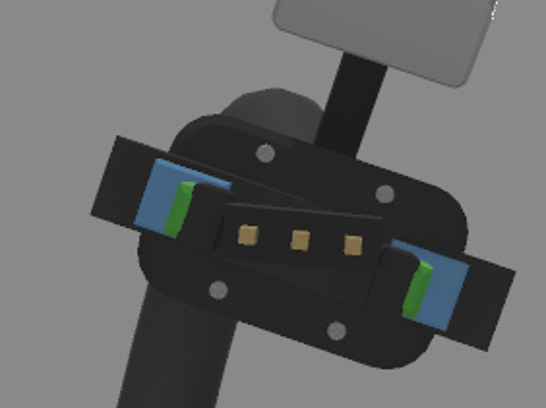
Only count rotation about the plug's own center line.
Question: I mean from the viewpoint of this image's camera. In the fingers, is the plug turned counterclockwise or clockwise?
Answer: counterclockwise
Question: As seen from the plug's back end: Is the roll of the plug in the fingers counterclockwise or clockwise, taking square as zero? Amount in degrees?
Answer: clockwise, 13°
